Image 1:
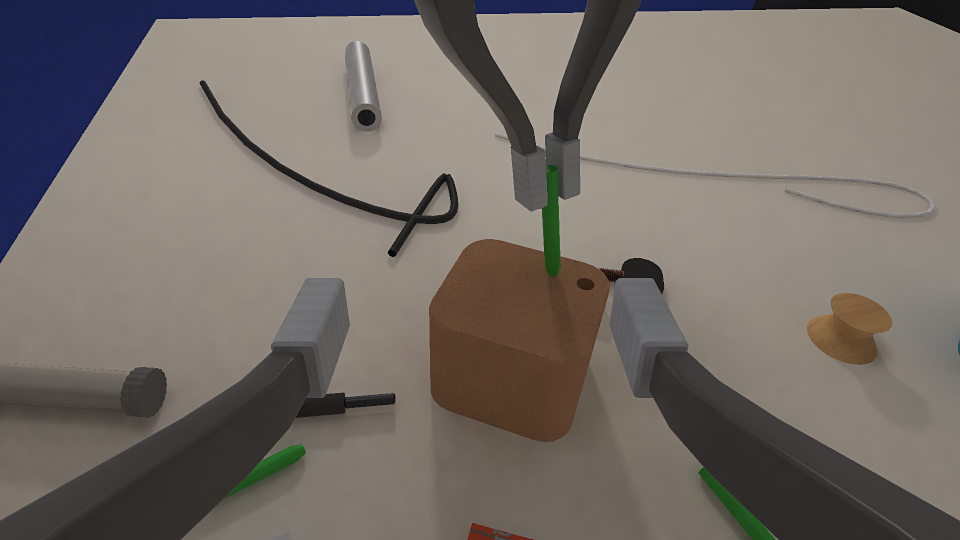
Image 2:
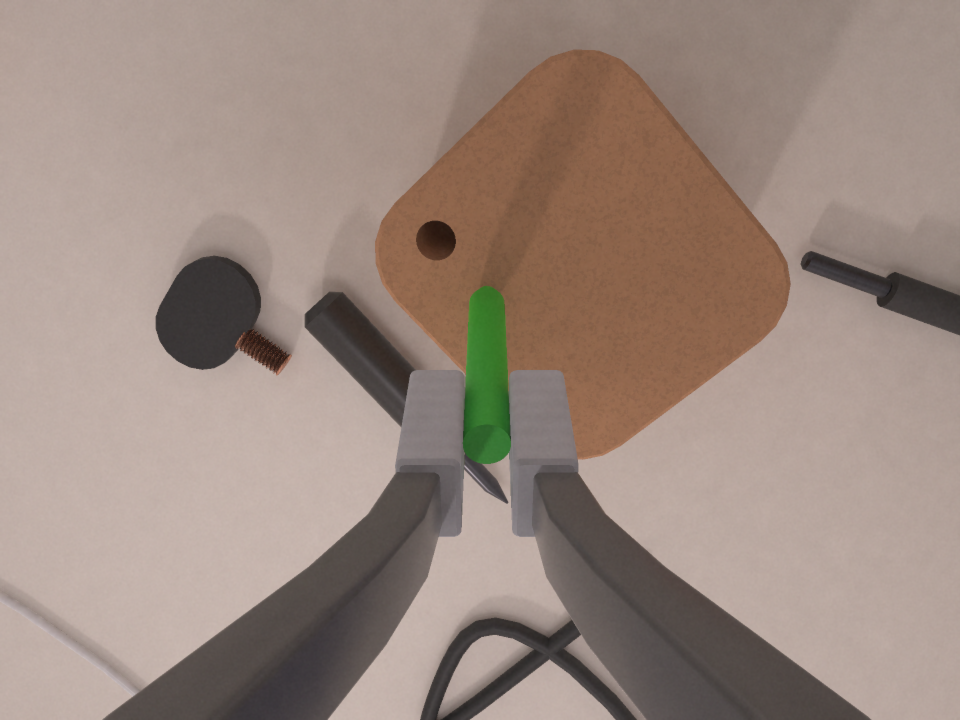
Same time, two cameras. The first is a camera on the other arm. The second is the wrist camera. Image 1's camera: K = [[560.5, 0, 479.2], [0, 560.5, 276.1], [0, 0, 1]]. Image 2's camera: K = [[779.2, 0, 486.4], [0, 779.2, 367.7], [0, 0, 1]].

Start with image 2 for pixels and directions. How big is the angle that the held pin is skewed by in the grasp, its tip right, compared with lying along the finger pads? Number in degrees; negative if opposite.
0
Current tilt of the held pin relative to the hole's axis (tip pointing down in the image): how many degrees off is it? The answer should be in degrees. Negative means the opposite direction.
-10
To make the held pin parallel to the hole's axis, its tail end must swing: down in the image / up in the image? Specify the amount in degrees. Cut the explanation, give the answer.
10° up
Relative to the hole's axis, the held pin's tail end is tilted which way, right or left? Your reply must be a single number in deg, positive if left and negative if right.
-5
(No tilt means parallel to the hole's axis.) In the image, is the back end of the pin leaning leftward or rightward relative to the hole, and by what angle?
Rightward, 5°
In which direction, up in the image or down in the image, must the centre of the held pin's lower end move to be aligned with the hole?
Up
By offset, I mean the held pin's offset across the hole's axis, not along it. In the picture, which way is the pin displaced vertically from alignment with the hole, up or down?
Down
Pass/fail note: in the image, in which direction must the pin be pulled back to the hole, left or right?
Left
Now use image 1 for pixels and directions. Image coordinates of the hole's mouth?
[585, 284]
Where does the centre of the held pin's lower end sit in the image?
[553, 274]
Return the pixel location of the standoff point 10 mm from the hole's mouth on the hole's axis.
[590, 262]
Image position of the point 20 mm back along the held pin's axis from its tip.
[551, 225]
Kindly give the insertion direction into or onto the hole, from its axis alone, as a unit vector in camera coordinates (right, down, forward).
[-0.05, 0.74, 0.67]
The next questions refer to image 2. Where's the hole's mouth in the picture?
[435, 240]
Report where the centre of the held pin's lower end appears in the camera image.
[486, 294]
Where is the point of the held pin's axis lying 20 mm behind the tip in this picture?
[486, 356]
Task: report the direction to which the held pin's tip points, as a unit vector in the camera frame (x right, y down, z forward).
[0.00, -0.50, 0.86]
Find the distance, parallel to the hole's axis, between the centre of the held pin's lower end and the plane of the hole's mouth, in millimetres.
0.5 mm
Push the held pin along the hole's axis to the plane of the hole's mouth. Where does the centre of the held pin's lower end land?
[487, 294]
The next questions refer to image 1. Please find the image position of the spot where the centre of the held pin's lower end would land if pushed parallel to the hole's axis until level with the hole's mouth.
[552, 275]
